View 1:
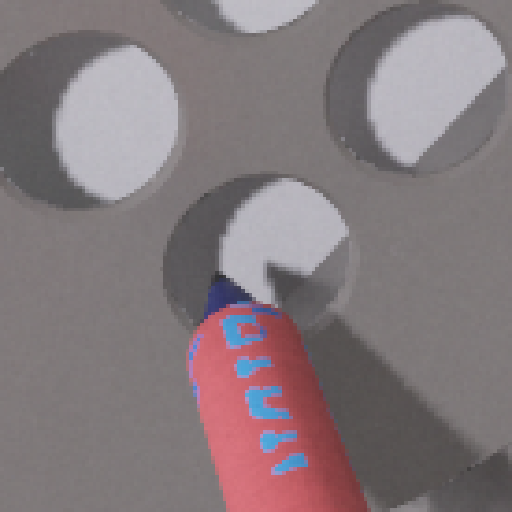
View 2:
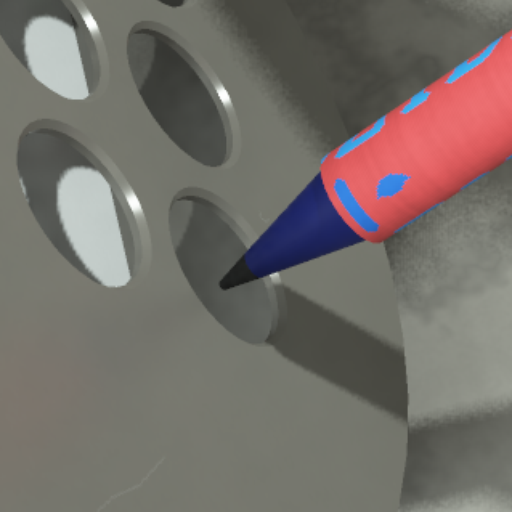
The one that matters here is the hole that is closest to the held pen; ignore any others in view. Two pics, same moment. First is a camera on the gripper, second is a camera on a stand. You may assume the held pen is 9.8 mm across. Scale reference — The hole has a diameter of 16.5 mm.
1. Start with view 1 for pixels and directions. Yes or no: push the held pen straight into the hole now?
No. Shift the held pen 3.9 mm right. Then push it straight in.
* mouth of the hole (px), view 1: (261, 265)
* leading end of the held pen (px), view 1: (218, 276)
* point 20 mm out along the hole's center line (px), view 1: (296, 367)
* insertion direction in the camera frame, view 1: [-0.24, -0.26, 0.93]
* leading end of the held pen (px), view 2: (222, 285)
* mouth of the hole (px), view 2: (229, 265)
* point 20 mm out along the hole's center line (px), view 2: (388, 166)
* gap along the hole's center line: 0.2 mm
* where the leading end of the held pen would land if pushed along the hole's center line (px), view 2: (221, 286)
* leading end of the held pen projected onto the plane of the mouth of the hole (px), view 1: (218, 275)
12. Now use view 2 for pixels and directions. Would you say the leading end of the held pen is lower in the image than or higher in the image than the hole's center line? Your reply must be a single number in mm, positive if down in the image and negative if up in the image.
1.3
